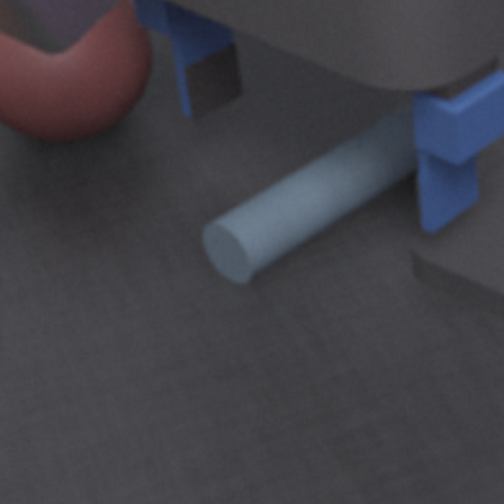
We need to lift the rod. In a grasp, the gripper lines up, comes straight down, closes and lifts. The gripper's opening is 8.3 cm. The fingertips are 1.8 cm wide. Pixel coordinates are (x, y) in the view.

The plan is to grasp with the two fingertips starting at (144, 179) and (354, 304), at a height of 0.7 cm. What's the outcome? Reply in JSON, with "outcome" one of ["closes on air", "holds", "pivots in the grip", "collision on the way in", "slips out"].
{"outcome": "holds"}
